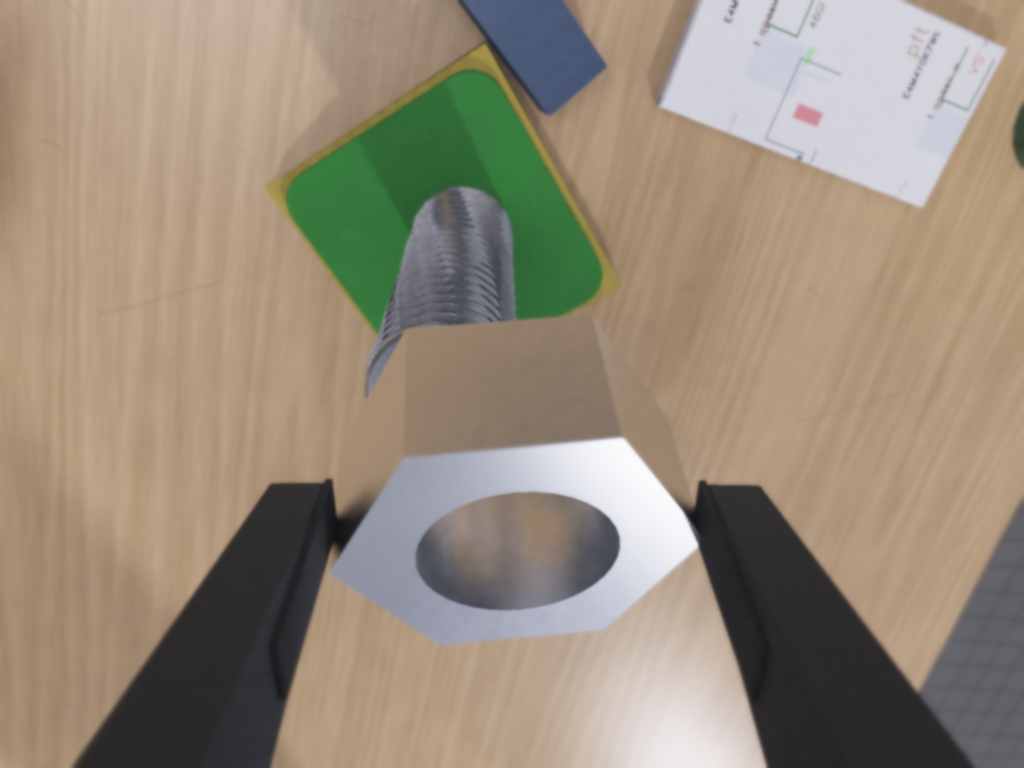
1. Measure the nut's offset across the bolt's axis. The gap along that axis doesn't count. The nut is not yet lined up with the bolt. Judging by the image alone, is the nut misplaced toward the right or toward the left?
Toward the right
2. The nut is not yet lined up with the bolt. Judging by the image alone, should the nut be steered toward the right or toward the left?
Toward the left
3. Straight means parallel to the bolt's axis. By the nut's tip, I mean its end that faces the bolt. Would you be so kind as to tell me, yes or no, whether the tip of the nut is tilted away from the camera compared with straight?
No
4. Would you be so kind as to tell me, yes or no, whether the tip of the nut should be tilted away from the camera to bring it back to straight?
Yes
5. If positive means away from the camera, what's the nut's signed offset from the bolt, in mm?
-2.7 mm
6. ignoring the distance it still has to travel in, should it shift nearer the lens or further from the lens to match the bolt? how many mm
further from the lens, 2.7 mm
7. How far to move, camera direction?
2.7 mm away from the camera.
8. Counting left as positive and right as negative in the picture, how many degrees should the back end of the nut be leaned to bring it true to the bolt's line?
5°
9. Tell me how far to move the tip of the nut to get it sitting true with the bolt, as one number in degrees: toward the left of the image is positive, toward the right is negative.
-5°
